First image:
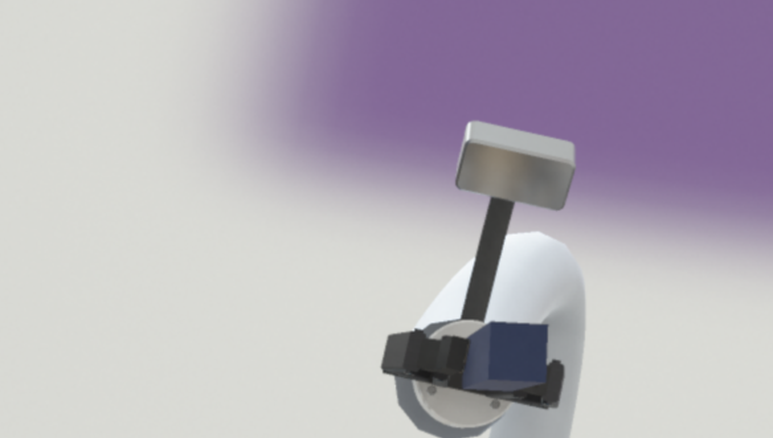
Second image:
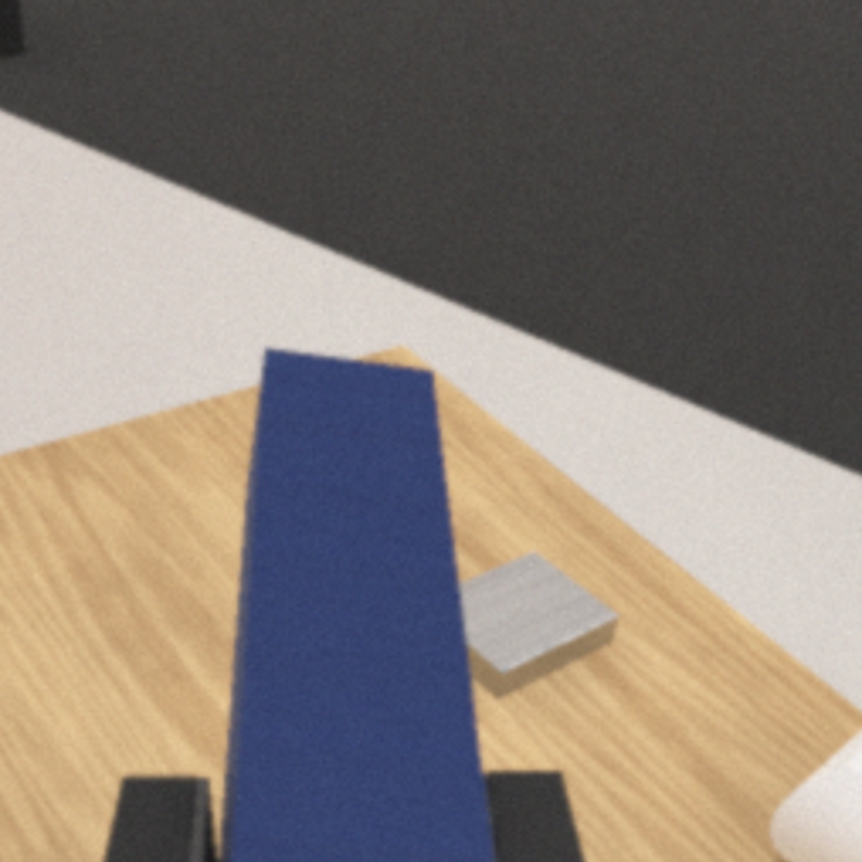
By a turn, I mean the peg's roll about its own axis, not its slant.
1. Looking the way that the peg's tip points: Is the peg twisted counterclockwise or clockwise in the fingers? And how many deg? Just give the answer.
9° clockwise
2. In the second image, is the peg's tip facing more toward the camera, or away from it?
away
